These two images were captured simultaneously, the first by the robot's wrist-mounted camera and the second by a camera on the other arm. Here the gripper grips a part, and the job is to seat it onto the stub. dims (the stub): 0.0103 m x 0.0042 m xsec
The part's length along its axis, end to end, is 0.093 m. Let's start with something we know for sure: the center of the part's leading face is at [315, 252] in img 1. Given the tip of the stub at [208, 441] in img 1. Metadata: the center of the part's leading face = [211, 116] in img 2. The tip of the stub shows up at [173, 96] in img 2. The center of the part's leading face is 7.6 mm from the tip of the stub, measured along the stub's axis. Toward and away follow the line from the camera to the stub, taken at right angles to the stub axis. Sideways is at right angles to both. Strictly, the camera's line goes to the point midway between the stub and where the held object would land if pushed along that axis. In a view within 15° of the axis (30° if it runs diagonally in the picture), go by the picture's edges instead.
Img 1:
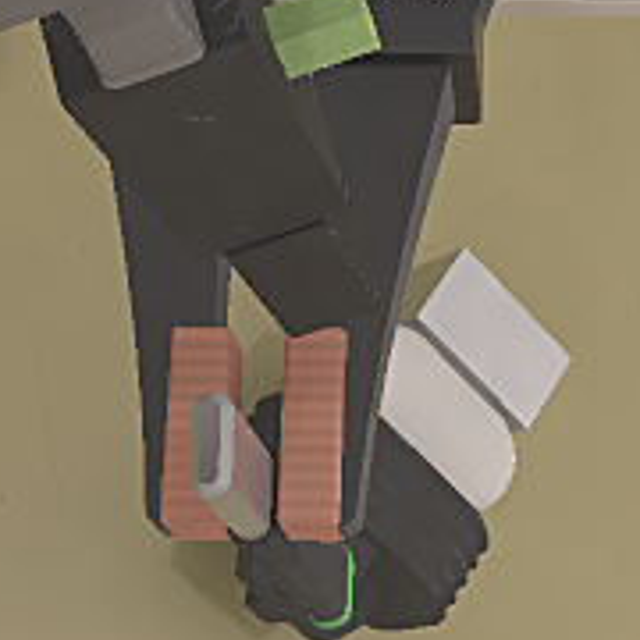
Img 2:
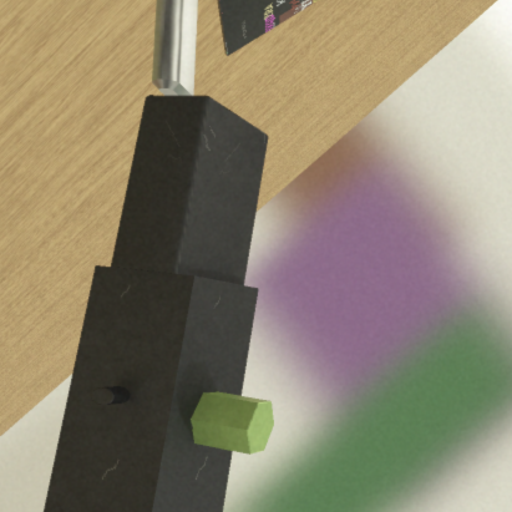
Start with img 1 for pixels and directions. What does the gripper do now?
Swing the part's rear end 4 degrees right and 6 degrees closer to the camera, pivoting on its leading end. Roll it 18 degrees clockwise, as seen from its rear end. Shift the part 17.5 mm left and 8.3 mm closer to the camera. Then push it straight on.
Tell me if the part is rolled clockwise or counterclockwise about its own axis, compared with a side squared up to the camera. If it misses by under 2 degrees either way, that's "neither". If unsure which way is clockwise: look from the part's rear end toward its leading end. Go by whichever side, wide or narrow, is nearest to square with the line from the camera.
Clockwise
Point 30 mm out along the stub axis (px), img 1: [136, 356]
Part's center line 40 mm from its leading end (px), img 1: [174, 46]
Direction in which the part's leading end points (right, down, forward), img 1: [0.12, 0.26, 0.96]
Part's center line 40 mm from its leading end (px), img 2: [150, 445]
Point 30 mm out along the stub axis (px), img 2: [163, 294]
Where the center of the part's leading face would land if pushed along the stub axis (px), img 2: [213, 59]
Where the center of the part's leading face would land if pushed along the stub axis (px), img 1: [326, 278]
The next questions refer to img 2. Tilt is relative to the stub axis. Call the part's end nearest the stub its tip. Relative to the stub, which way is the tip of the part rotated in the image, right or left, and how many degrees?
Right, 8 degrees
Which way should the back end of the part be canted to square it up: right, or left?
It should be canted right.
